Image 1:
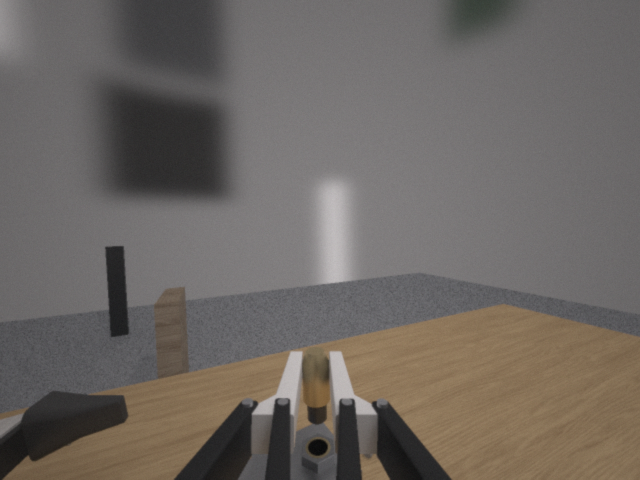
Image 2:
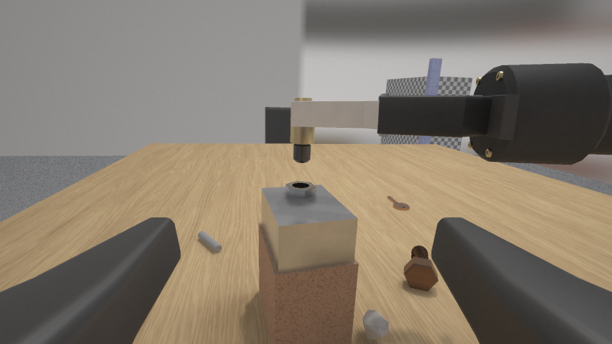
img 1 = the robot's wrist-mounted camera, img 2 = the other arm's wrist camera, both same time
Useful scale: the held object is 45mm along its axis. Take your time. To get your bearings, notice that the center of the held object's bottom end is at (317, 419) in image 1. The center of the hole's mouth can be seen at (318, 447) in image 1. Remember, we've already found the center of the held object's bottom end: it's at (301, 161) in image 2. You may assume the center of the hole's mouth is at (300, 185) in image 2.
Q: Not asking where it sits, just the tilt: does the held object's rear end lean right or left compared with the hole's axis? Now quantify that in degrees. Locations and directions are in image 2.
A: 0°

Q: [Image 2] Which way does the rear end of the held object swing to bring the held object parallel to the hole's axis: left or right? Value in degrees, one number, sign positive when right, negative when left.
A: 0

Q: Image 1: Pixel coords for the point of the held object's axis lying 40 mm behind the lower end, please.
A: (315, 357)

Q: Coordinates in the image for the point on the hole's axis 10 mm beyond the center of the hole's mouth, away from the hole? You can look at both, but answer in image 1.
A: (317, 432)

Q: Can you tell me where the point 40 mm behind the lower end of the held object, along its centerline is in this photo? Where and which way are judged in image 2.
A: (303, 104)

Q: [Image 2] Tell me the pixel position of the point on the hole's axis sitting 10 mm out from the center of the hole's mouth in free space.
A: (301, 172)

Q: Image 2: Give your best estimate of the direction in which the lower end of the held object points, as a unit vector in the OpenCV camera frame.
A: [-0.03, 0.96, 0.27]

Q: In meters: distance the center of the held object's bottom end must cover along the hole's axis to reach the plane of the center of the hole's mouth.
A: 0.018 m

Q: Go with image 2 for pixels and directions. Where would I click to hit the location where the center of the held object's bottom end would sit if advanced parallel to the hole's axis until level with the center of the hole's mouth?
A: (301, 185)

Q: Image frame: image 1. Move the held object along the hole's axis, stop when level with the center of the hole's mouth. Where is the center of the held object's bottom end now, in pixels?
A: (318, 447)
